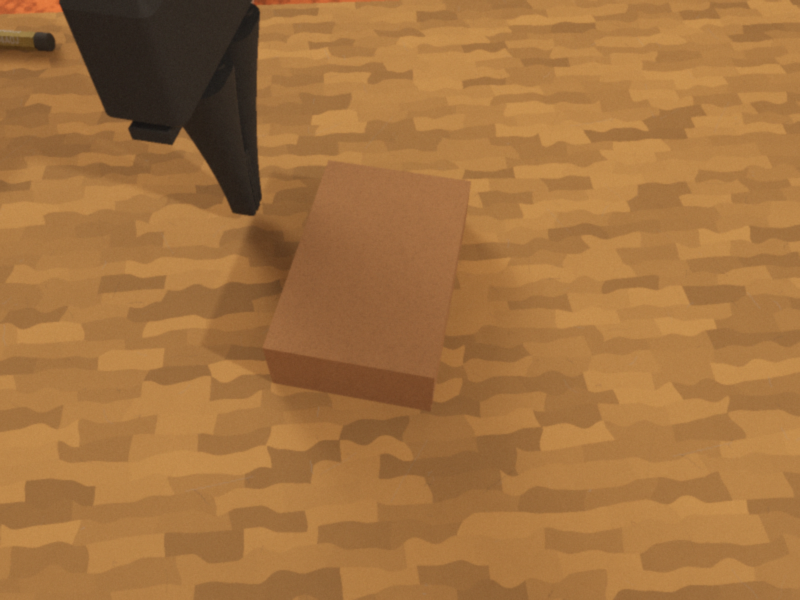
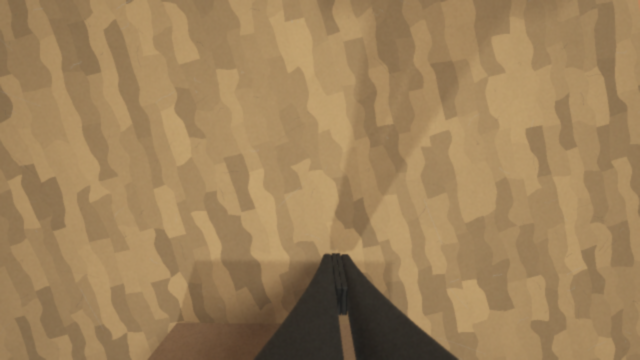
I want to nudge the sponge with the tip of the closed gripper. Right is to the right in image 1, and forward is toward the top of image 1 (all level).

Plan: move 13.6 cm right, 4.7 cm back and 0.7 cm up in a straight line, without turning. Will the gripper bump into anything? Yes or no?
Yes
